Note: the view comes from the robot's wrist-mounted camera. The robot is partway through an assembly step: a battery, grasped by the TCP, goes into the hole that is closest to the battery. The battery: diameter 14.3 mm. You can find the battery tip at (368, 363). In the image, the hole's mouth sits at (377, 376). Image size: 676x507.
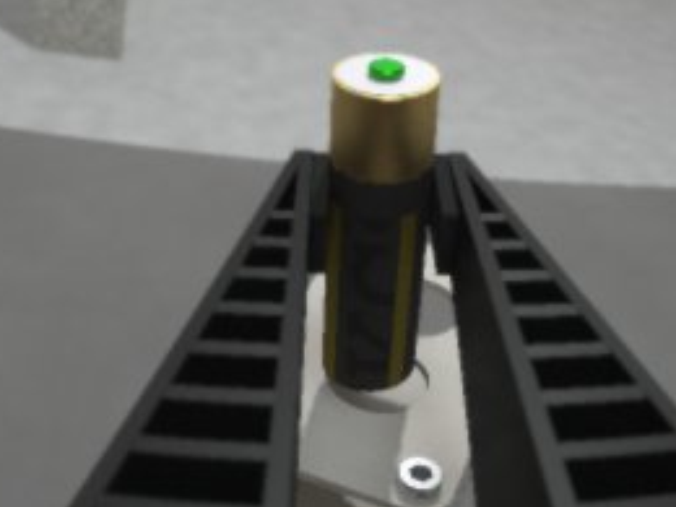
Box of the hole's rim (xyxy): [325, 341, 429, 413]
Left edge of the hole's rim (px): (326, 364)
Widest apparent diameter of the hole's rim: 105 px
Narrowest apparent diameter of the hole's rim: 70 px
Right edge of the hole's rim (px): (429, 386)
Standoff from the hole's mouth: 4.7 mm
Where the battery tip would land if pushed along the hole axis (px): (363, 383)
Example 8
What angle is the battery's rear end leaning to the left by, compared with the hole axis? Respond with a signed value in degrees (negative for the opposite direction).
7
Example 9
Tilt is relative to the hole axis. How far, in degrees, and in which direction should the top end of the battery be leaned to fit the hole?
7° to the right
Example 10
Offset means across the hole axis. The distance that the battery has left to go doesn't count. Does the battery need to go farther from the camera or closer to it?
Farther from the camera, by 2.5 mm.
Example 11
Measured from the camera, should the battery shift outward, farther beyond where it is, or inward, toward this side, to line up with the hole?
Outward
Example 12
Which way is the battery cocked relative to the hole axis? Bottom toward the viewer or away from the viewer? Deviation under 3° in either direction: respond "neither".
neither
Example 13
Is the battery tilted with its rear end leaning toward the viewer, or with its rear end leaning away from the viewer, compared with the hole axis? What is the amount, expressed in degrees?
1° away
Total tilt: 7°
